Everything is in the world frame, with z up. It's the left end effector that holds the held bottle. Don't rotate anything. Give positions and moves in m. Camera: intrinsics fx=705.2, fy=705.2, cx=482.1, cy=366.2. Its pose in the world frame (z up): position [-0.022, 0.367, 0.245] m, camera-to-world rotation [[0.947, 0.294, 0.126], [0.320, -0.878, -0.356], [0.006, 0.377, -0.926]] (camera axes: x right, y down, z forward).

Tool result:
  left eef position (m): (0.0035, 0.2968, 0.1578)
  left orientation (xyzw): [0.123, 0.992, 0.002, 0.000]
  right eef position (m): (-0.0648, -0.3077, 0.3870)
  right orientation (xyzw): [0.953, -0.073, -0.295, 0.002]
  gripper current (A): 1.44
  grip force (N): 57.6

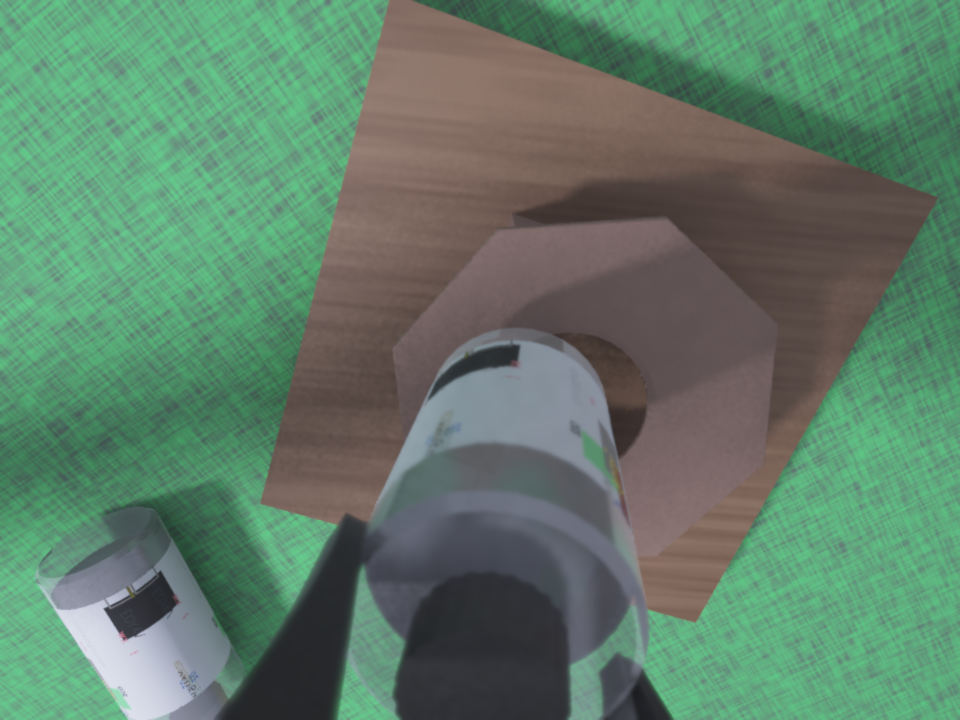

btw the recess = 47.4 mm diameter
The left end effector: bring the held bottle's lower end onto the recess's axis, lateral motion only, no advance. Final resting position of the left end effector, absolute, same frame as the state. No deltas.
(0.0215, 0.2922, 0.1578)

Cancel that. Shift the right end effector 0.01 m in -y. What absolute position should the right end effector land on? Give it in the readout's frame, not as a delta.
(-0.0648, -0.3177, 0.3870)
